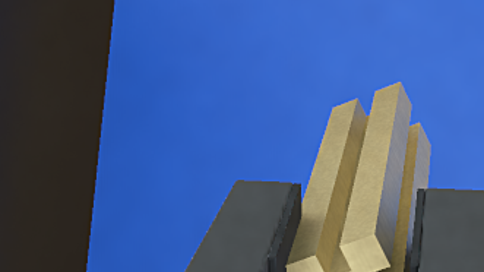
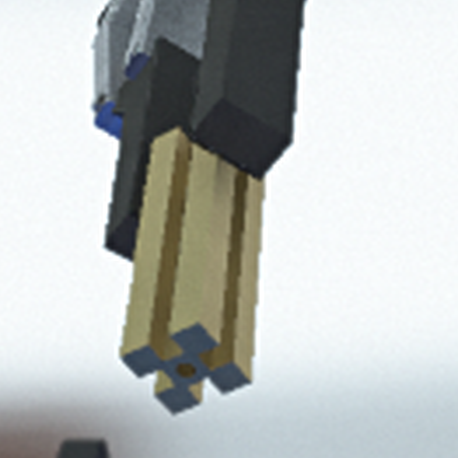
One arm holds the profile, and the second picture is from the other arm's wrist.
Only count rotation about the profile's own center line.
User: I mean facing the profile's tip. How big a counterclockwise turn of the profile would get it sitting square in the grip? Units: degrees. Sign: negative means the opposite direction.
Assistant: 24

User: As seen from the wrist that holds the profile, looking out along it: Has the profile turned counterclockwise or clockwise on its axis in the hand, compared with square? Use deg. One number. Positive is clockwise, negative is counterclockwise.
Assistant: -24

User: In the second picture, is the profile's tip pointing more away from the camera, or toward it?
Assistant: toward

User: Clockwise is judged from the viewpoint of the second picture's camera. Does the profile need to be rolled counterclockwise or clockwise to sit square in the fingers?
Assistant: counterclockwise

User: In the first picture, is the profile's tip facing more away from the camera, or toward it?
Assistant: away
